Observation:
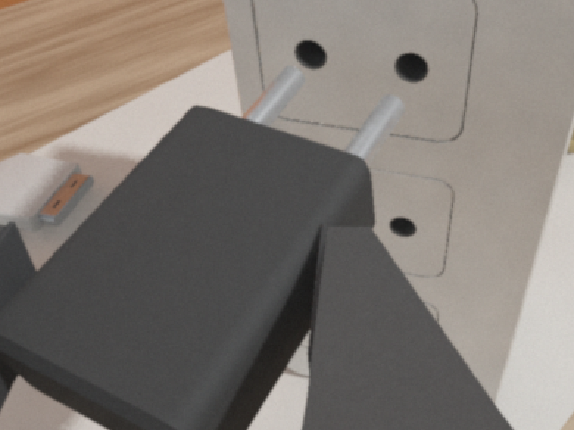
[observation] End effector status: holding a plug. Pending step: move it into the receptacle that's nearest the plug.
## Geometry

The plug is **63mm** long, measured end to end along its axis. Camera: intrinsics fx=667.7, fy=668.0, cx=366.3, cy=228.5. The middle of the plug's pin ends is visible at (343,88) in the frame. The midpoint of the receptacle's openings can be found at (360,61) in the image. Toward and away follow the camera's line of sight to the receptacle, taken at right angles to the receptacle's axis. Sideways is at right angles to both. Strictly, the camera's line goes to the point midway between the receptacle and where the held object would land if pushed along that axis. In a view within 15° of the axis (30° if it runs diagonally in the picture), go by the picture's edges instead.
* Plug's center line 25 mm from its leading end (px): (264,190)
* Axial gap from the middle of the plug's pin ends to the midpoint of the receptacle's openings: 11.7 mm
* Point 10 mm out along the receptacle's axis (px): (346,92)
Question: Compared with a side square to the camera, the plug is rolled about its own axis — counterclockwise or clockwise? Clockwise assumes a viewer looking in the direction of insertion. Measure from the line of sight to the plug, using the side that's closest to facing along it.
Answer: Counterclockwise
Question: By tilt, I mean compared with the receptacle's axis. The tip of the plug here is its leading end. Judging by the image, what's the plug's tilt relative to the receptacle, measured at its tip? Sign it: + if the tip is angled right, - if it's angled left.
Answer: 10°
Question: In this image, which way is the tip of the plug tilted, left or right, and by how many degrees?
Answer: Right, 10 degrees
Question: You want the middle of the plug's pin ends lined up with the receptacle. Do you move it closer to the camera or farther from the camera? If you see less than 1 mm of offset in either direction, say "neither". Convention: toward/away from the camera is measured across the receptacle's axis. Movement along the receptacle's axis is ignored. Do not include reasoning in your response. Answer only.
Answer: Farther
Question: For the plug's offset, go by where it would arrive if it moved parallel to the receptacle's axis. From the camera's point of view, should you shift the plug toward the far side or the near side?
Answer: The far side
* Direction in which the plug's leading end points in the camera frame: [0.46, -0.72, 0.52]
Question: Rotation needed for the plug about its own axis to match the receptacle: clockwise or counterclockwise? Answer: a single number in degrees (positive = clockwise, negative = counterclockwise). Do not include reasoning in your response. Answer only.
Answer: 1
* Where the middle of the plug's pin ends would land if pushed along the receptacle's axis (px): (360,52)
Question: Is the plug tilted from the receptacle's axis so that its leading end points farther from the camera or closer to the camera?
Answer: Closer
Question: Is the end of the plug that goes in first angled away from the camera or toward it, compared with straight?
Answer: toward
